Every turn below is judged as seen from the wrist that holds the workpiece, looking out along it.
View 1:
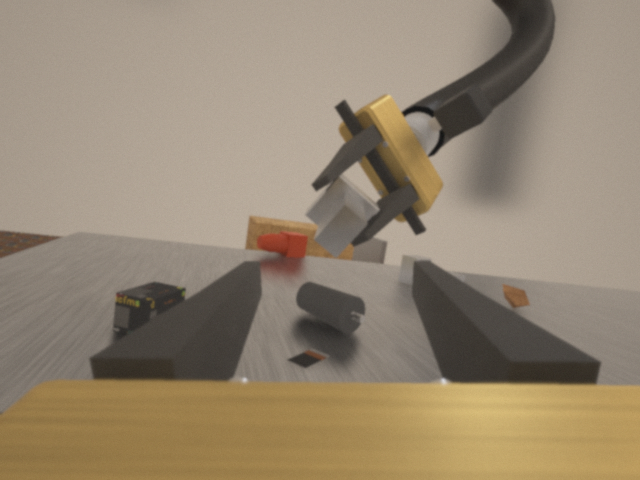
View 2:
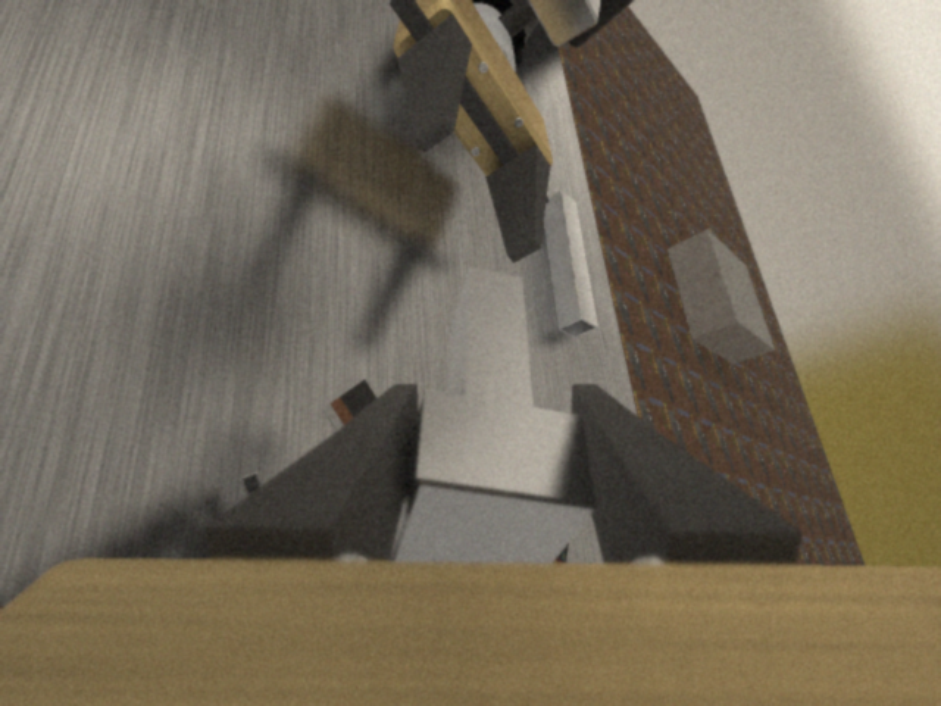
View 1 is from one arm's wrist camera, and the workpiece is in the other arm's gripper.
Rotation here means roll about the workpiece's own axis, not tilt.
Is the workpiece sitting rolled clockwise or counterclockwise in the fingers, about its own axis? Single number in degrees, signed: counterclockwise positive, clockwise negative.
-15
